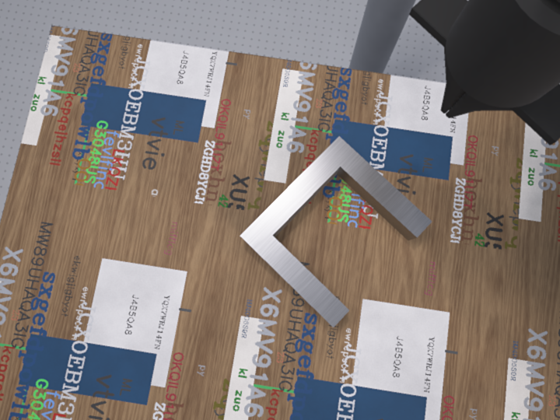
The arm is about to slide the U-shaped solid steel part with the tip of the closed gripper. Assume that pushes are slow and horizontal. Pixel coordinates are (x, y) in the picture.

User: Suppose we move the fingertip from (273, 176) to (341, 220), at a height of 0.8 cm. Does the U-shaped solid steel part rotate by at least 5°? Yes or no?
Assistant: Yes
